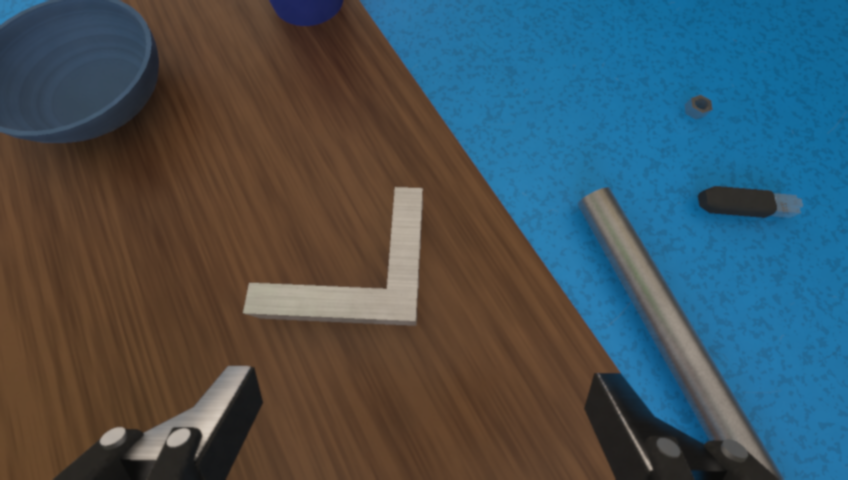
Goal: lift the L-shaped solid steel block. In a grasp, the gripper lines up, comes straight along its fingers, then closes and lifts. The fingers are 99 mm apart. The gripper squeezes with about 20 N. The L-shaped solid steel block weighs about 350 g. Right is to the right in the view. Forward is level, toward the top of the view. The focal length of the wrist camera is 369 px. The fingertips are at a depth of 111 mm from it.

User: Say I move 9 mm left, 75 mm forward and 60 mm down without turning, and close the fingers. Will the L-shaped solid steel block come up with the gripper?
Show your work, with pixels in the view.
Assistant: Open fingertips: (311, 225) and (501, 228)
Their height above the table: 25 mm
Way in: clear.
The fingers overlap it by 1 mm from their tips.
They meet a corner or a slope.
That's too steep for friction to hold.
Answer: No.

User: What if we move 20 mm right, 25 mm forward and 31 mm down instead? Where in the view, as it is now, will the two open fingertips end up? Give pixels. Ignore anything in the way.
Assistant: (350, 315) and (596, 319)
